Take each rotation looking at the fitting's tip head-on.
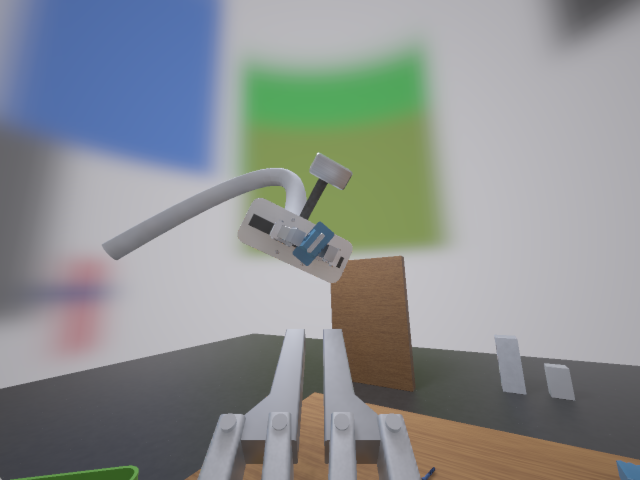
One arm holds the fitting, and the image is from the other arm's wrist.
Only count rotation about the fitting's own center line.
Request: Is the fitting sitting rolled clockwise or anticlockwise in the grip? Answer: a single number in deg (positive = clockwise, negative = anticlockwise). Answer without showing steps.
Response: 15
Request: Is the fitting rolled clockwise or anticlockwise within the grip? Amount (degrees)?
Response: Clockwise, 15 deg
